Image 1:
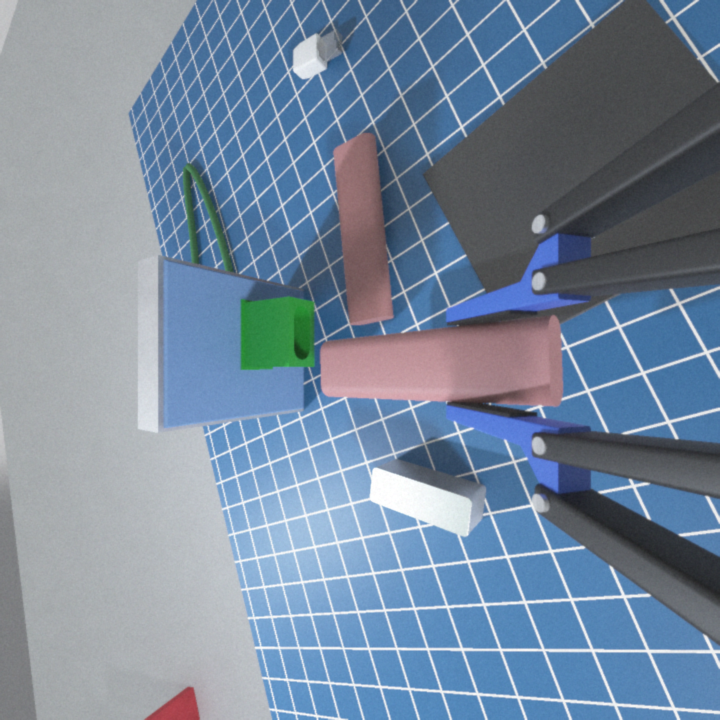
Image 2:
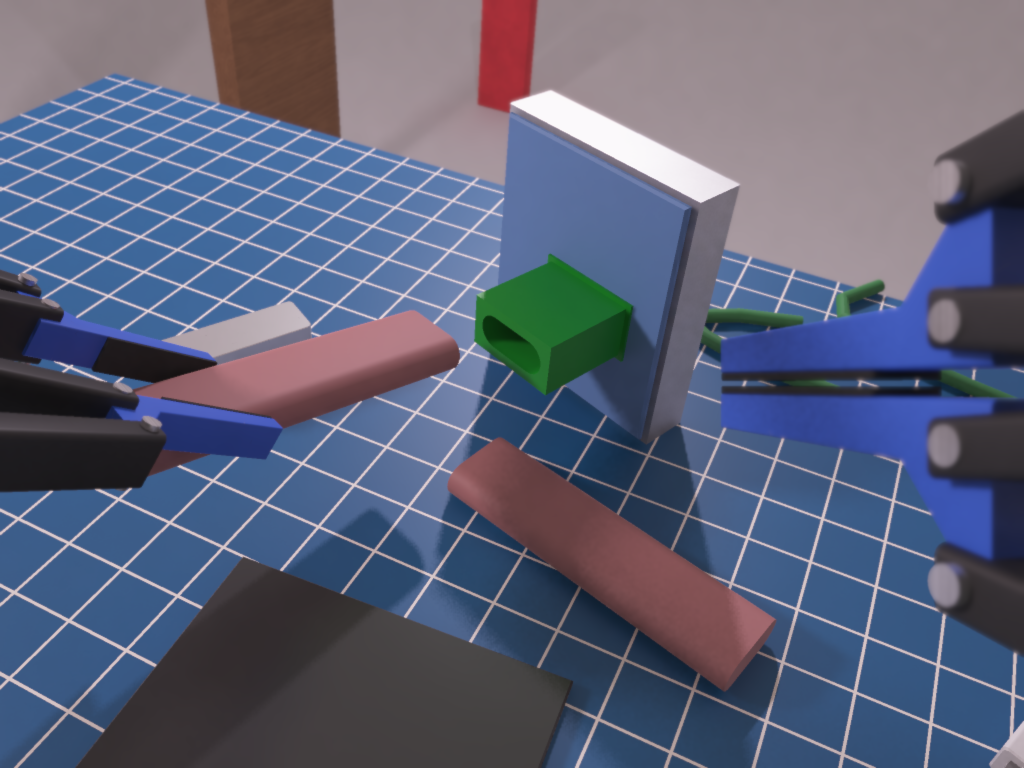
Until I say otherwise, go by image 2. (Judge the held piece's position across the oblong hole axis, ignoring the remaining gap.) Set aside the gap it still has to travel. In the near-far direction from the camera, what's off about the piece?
It's too far from the camera.

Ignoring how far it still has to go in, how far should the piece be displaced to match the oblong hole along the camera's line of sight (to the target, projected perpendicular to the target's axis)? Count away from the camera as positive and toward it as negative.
-14.7 mm

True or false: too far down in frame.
False

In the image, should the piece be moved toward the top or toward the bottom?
Bottom

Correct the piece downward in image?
Yes

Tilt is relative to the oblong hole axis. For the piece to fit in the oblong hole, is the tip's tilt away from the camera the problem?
Yes

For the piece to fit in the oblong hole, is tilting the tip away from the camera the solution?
No

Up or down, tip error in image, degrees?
Down 6°
